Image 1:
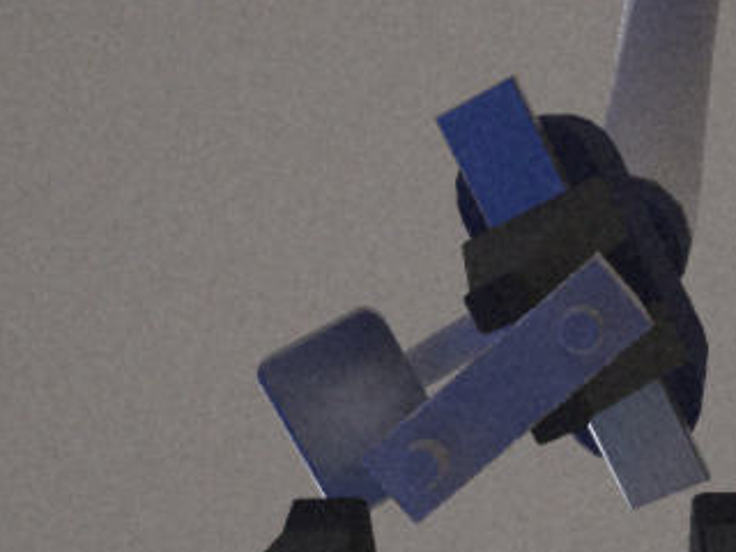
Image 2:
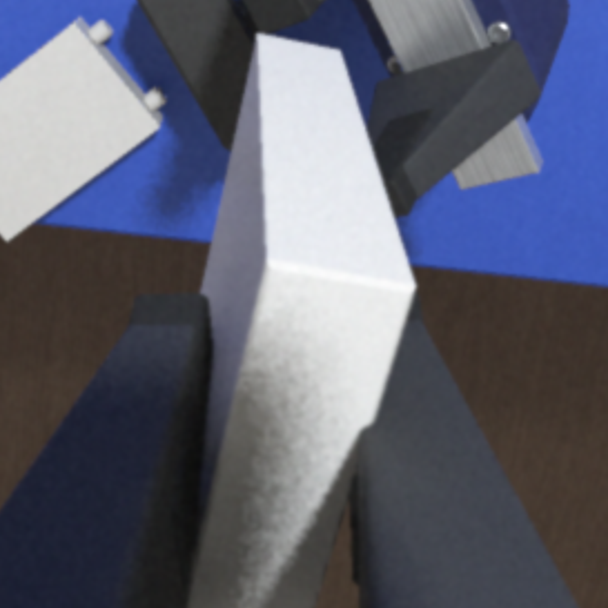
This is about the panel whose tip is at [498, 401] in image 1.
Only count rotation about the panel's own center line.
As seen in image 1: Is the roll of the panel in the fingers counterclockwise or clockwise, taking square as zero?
counterclockwise
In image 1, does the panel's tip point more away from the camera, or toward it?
toward
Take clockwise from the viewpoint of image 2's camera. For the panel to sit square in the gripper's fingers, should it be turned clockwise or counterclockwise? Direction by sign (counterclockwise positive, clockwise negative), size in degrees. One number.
+15
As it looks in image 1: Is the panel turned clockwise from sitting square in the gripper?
no
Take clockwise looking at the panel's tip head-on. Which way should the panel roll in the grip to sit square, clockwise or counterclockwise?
clockwise
